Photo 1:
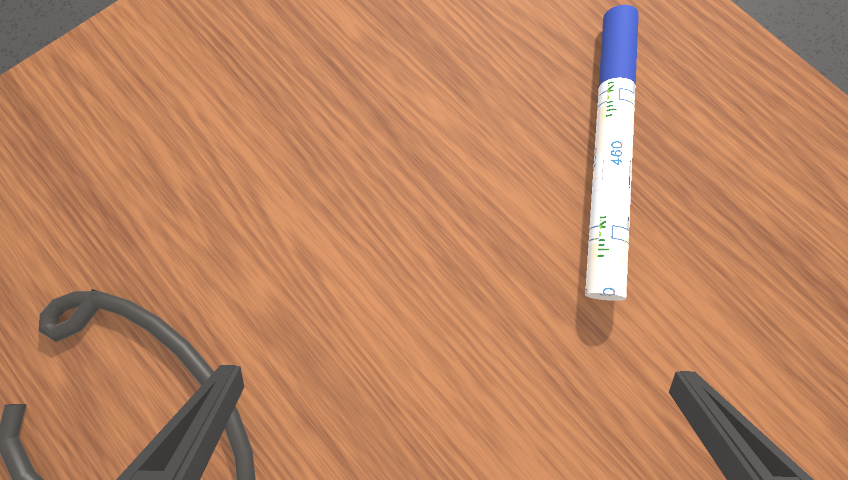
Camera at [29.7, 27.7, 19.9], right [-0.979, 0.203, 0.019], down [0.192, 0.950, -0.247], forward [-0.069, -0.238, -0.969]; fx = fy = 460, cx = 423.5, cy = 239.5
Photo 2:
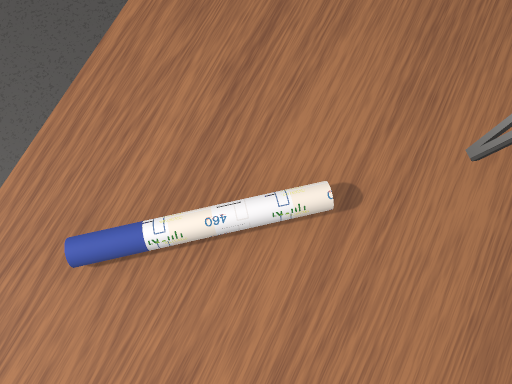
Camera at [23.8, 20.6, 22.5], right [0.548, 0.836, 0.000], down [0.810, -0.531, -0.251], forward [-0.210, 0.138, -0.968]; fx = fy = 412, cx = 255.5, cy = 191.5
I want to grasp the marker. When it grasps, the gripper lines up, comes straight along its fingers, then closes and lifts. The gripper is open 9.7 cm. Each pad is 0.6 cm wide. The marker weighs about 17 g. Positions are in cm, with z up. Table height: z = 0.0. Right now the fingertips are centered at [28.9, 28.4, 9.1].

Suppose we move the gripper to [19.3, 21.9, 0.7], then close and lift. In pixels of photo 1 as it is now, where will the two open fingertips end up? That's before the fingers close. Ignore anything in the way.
[508, 176] and [722, 181]

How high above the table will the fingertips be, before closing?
0.7 cm

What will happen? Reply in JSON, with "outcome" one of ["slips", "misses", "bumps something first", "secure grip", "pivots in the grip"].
{"outcome": "secure grip"}

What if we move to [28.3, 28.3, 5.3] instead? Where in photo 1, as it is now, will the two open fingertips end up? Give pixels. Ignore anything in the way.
[306, 363] and [621, 367]

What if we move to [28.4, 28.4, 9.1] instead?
[264, 371] and [693, 376]

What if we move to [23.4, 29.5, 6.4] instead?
[476, 370] and [814, 375]

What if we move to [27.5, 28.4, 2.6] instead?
[346, 360] and [612, 364]

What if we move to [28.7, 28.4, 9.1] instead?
[249, 374] and [677, 380]
